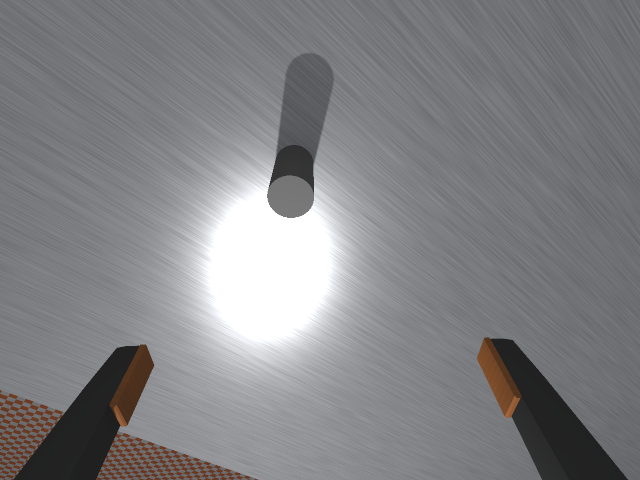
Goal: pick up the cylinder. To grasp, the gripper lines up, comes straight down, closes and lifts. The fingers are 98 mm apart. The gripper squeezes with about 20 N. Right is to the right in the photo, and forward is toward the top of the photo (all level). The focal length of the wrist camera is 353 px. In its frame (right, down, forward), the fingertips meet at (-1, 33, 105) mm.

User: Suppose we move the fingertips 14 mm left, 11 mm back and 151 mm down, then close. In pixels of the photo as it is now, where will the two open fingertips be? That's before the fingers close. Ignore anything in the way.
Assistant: (220, 182) and (366, 180)

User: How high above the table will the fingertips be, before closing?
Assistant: 16 mm

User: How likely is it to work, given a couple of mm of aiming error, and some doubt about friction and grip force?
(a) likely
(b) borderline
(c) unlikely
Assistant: a
